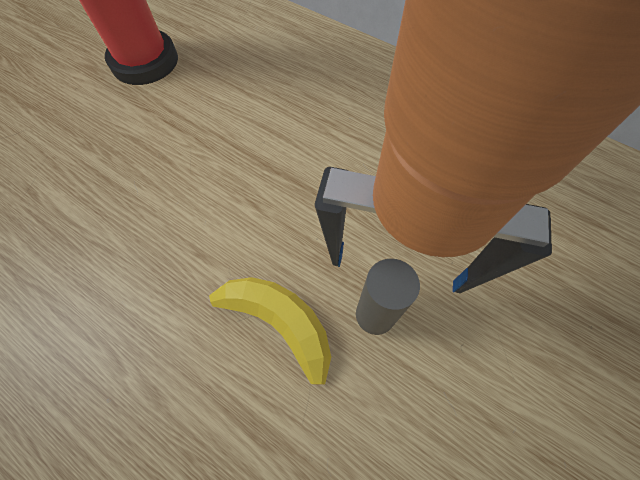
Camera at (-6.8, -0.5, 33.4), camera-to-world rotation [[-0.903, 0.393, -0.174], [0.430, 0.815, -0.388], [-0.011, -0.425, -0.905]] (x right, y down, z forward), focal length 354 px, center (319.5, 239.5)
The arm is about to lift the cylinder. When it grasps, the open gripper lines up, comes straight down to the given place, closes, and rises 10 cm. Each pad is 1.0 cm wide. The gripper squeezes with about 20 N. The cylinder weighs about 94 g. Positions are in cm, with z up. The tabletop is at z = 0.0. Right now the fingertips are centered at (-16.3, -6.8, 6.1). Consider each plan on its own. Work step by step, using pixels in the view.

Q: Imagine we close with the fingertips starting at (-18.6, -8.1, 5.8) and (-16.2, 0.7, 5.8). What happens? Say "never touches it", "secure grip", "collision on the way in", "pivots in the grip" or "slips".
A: Open fingertips: (410, 250) and (445, 362)
Their height above the table: 5.8 cm
Way in: clear.
Between the pads: nothing. They close 0.8 cm to the side of it.
Answer: never touches it

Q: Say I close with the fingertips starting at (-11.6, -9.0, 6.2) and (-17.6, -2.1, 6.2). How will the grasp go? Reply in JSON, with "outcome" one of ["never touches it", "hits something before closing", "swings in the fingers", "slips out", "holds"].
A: Open fingertips: (331, 274) and (441, 319)
Their height above the table: 6.2 cm
Way in: clear.
The fingers overlap it by 3.2 cm from their tips.
Width at the pads: 3.7 cm
Once gripped, the pads press on it head-on.
Weight: about 94 g
Center of mass: (383, 301), 0.1 cm horizontally from the middle of where it's gripped
The pads can hold that.
Answer: {"outcome": "holds"}

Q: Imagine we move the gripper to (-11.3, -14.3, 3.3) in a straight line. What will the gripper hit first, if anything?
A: Path of the gripper's tip: (395, 273) to (303, 237)
Height above the table: 6.1 cm to 3.3 cm
Nothing is in the way.
Answer: Nothing

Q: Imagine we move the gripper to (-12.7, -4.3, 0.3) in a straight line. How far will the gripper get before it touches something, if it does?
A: Path of the gripper's tip: (395, 273) to (364, 334)
Height above the table: 6.1 cm to 0.3 cm
After 5.6 cm, a finger hits the banana at (313, 313).
Answer: About 5.6 cm

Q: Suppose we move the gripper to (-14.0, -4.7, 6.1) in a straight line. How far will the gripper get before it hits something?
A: Path of the gripper's tip: (395, 273) to (383, 309)
Height above the table: 6.1 cm to 6.1 cm
Nothing is in the way.
Answer: All the way

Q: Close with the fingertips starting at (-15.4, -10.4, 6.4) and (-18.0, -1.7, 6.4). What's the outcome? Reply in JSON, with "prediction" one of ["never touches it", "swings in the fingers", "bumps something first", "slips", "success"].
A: Open fingertips: (364, 240) and (450, 320)
Their height above the table: 6.4 cm
Way in: clear.
The fingers overlap it by 3.0 cm from their tips.
They meet a corner or a slope.
That's too steep for friction to hold.
Answer: {"prediction": "slips"}
